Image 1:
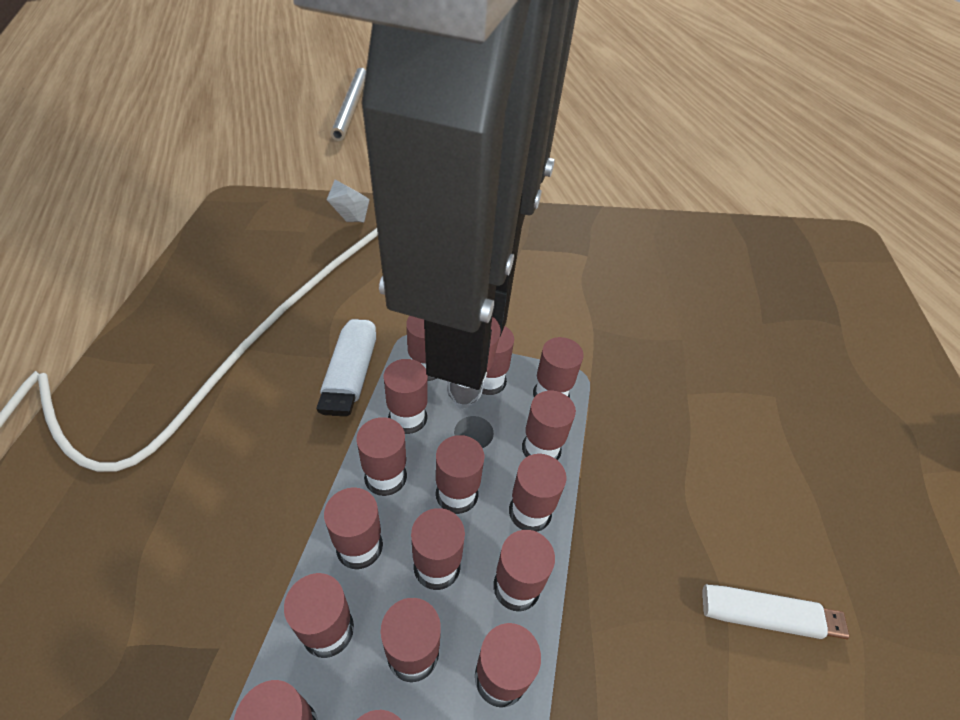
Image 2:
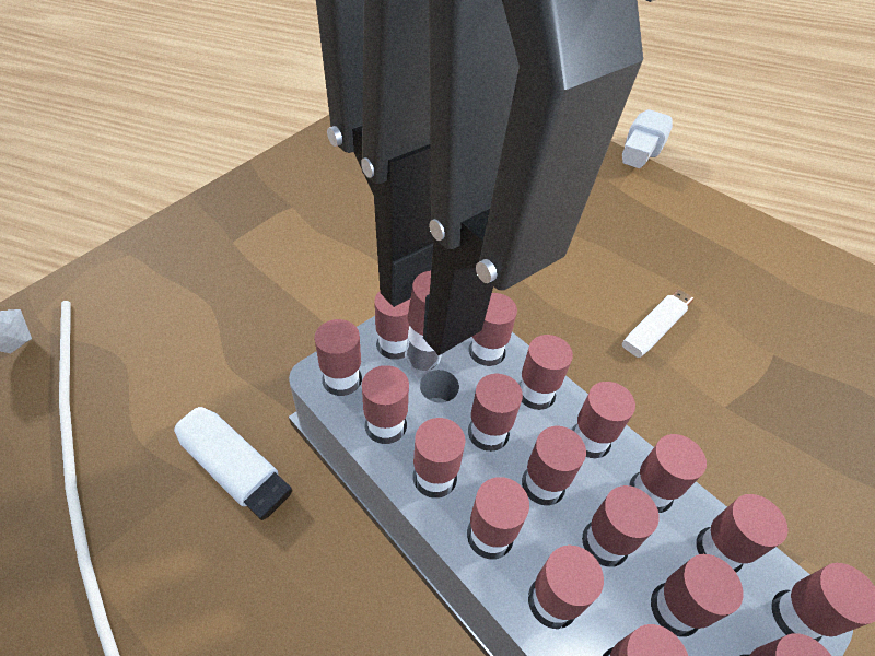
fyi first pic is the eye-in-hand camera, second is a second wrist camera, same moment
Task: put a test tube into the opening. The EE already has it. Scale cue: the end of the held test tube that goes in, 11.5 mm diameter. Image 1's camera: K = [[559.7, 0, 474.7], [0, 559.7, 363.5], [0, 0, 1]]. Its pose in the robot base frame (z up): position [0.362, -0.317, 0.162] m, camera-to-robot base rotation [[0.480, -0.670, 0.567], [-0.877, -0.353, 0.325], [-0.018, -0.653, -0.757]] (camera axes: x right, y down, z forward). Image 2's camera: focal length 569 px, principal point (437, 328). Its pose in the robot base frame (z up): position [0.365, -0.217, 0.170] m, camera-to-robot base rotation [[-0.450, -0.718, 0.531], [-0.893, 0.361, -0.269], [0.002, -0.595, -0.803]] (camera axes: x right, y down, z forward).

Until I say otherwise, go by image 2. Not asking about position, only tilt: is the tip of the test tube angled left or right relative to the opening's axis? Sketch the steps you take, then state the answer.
Tip at (418, 374)
10 mm back along its center line: (422, 356)
If it were straight, that would be at (419, 356)
The difference has a component of 2.8 px right
At about 3.15 px/mm, that's 2.8 / 3.15 = 0.9 mm
Its back end leans asin(0.9 / 10) = 5° that way, so its tip points left
Answer: Left
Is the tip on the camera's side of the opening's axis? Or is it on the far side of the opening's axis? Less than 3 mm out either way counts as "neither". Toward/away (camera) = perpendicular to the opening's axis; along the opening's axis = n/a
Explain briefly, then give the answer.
Image 2: tip at (418, 374), opening at (439, 385)
Image 1: tip at (461, 405), opening at (474, 432)
Let g be the gap along the axis, d the offset away from image 2's camera, and s the offset to the right in image 2
s ≈ -7.4 mm
In image 2 it looks 2.9 mm out along the axis: 0.56 g + 0.83 d + 0.03 s = 2.9
In image 1 it looks -5.2 mm across the axis (right is positive): 0.81 d + 0.59 s = -5.2
Solving: g = 7.1 mm, d = -1.0 mm
Answer: neither
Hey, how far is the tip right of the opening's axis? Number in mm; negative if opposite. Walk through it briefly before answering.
Tip at (418, 374), opening at (439, 385)
Gap along the axis ≈ 7.2 mm
Pushed straight in, it lands at (417, 386)
Its miss has a component of 21.6 px left
Scale that way ≈ 2.93 px/mm
Offset = 21.6 / 2.93 = 7.4 mm
Answer: -7.4
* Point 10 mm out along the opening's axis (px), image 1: (475, 415)
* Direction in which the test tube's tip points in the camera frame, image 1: [-0.12, 0.58, 0.81]
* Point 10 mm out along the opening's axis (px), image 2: (441, 368)
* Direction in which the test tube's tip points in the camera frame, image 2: [-0.15, 0.64, 0.76]
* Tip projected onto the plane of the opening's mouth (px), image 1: (460, 418)
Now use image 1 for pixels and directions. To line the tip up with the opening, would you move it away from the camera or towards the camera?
Towards
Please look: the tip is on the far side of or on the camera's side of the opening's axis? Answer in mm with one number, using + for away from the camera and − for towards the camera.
5.4
